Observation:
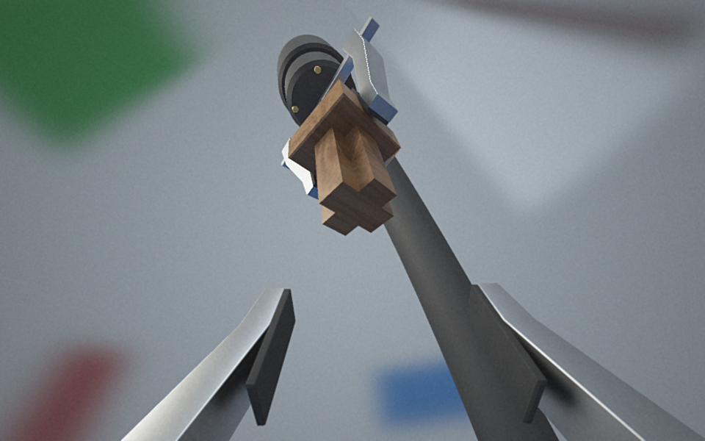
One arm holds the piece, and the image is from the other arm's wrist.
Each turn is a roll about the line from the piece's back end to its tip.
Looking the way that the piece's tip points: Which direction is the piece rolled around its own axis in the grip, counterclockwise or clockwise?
counterclockwise
